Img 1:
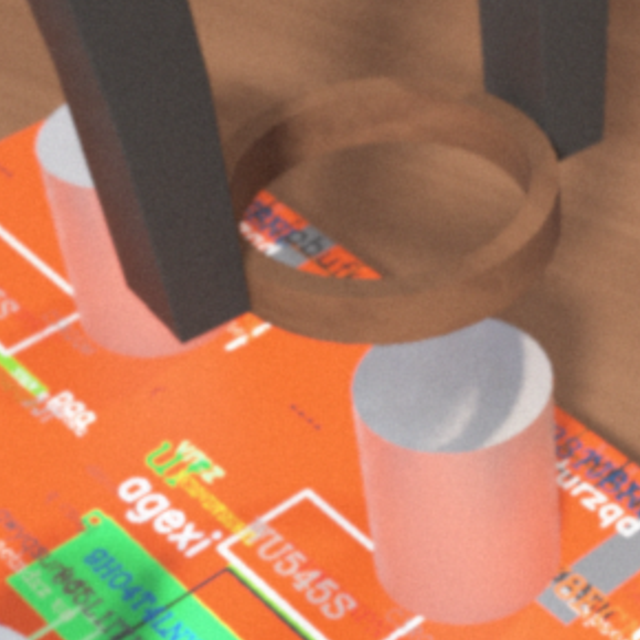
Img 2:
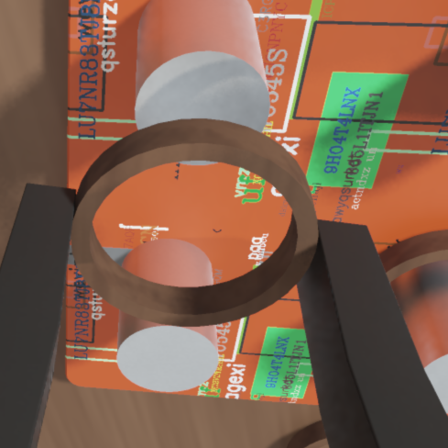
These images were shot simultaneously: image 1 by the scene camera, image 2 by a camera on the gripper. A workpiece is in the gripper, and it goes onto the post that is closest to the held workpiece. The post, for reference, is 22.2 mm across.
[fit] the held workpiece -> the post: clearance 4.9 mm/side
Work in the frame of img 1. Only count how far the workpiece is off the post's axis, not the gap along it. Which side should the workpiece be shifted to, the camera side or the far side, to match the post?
The camera side, 9.5 mm.
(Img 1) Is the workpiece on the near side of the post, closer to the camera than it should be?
No
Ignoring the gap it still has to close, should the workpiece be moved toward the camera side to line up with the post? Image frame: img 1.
Yes
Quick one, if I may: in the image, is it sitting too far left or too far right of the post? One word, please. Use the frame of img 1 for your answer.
left
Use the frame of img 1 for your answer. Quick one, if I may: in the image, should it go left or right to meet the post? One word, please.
right
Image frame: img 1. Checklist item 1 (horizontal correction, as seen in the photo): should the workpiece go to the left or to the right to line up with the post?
Right
